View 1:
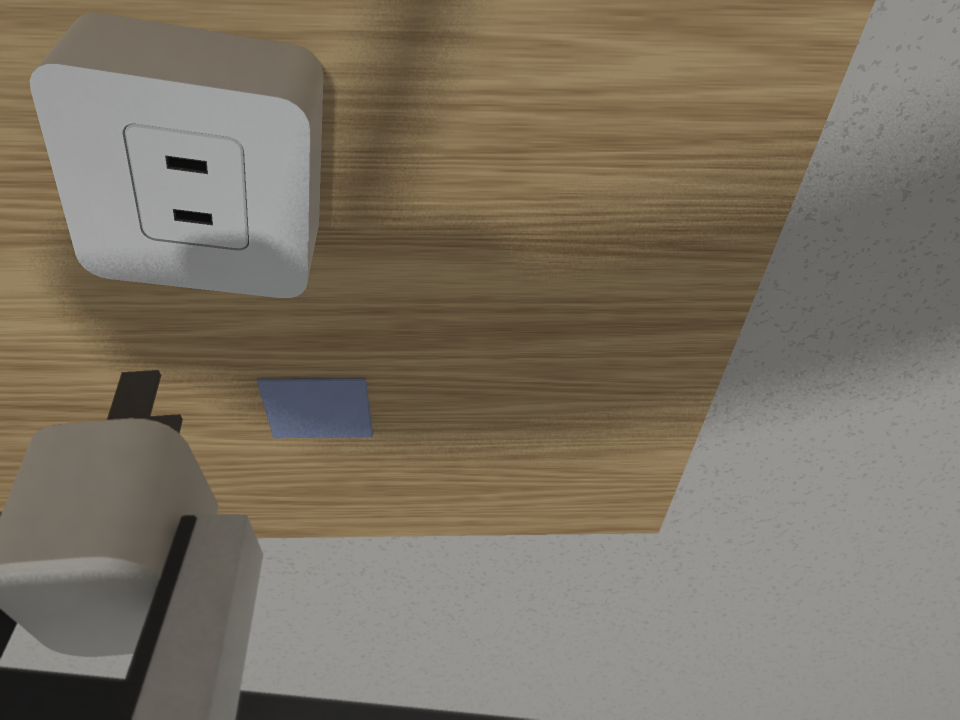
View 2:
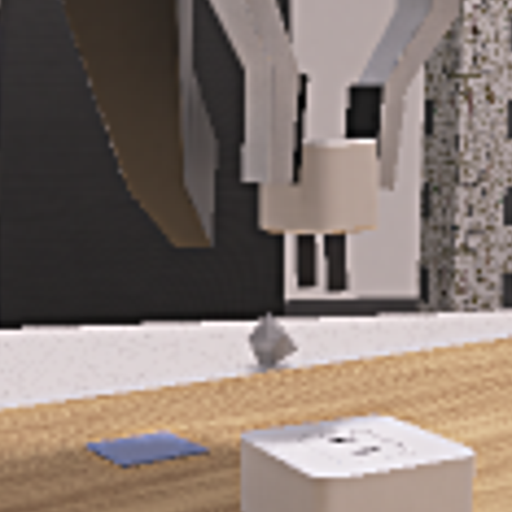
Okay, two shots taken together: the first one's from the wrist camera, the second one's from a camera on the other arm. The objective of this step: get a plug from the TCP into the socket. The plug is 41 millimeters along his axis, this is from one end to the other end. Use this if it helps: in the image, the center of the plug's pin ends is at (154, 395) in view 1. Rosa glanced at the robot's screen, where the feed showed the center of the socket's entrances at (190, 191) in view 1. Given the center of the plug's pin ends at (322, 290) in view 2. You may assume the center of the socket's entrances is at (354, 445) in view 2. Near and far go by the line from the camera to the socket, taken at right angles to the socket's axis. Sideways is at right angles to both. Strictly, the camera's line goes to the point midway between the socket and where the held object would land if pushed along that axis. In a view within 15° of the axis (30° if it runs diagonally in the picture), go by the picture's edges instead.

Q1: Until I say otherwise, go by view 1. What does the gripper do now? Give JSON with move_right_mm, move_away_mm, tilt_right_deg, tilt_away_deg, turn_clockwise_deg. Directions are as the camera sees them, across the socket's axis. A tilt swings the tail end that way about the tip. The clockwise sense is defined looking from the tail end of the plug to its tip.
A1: {"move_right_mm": -6.9, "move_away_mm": -14.4, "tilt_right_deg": -3, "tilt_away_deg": 1, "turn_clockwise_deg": 10}
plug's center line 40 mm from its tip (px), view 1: (96, 607)
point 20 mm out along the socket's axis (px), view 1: (164, 253)
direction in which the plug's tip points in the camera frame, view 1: [-0.09, -0.74, 0.66]
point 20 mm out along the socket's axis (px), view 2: (355, 373)
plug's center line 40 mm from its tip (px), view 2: (316, 145)
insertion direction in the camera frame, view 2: [-0.03, 0.99, 0.15]
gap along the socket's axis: 40.9 mm
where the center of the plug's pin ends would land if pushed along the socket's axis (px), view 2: (320, 432)
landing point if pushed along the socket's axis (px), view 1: (204, 253)
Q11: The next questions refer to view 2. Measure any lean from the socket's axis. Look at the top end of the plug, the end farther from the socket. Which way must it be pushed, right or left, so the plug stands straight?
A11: Right
